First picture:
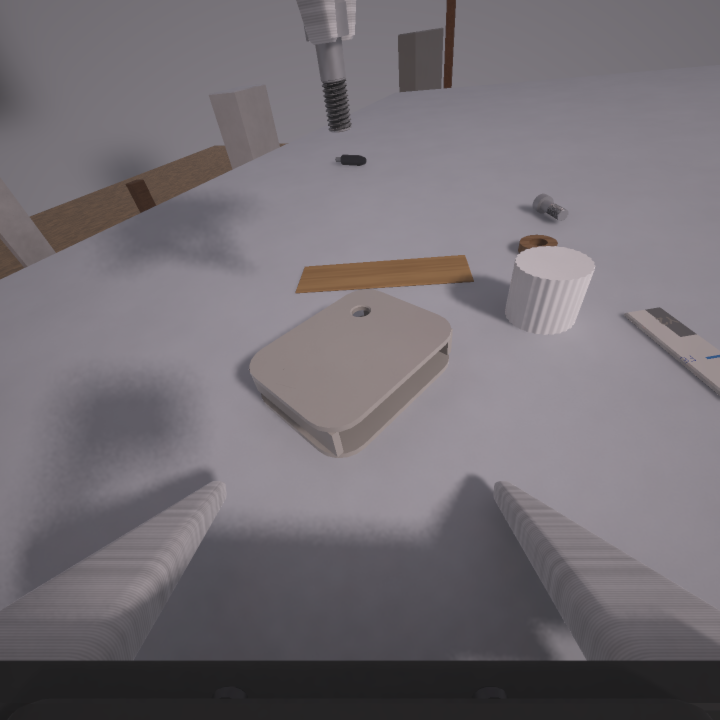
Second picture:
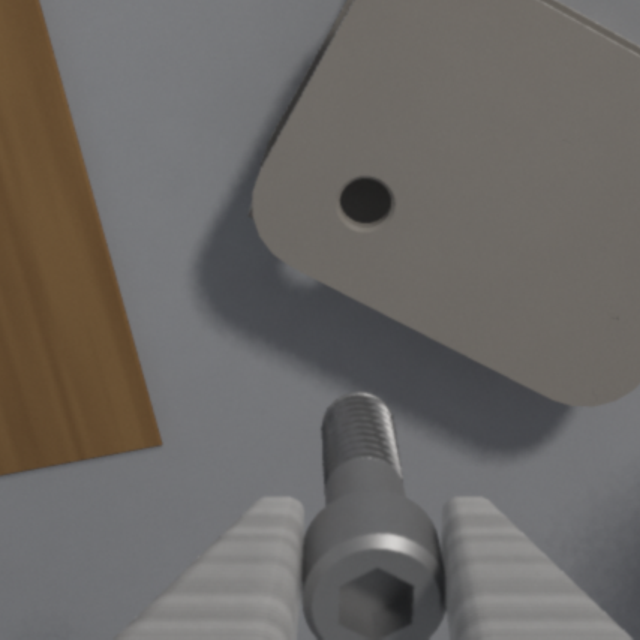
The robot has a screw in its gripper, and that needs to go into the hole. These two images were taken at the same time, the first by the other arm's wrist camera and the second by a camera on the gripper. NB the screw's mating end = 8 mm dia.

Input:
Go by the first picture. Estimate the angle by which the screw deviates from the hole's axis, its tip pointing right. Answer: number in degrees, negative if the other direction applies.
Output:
1
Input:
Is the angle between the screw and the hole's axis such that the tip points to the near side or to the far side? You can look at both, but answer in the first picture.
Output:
far side
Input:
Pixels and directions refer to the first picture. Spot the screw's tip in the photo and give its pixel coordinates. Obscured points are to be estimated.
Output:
(340, 129)
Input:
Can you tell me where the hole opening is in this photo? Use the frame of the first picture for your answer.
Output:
(360, 310)
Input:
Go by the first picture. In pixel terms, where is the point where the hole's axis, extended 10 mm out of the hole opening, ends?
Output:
(358, 292)
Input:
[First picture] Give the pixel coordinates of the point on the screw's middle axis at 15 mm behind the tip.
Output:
(332, 71)
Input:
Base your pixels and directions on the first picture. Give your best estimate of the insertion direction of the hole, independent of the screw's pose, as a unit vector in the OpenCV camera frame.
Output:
[0.11, 0.73, 0.67]
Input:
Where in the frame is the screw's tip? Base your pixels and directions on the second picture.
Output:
(357, 423)
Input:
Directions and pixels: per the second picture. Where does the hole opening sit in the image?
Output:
(365, 204)
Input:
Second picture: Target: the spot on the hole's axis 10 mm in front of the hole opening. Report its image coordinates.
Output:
(365, 225)
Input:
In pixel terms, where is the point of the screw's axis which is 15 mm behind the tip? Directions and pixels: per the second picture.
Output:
(365, 503)
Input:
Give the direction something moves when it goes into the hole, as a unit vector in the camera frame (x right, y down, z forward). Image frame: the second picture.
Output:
[0.00, -0.24, 0.97]
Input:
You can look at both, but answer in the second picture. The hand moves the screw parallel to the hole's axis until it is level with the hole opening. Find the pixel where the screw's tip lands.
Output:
(363, 197)
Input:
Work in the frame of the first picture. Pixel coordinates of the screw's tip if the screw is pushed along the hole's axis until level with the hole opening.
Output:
(363, 310)
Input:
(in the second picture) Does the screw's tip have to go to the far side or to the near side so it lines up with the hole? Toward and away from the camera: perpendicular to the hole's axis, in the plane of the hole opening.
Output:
far side
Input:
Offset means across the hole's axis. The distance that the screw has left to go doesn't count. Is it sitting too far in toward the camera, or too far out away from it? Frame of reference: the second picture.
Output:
Too far in toward the camera
